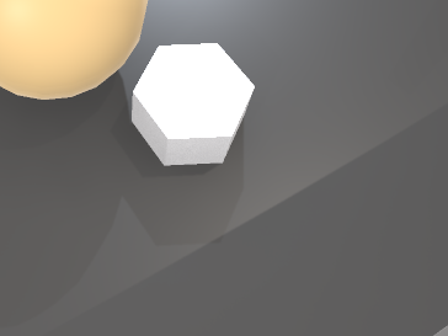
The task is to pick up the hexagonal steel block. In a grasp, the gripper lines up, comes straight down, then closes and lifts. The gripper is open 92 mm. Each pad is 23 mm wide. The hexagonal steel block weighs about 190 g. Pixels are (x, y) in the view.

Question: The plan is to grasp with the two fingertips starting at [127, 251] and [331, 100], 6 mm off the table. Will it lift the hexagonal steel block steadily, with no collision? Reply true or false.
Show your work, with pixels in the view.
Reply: Way in: clear.
The fingers overlap it by 16 mm from their tips.
They only catch its edge, so the first finger pushes it aside.
Answer: false
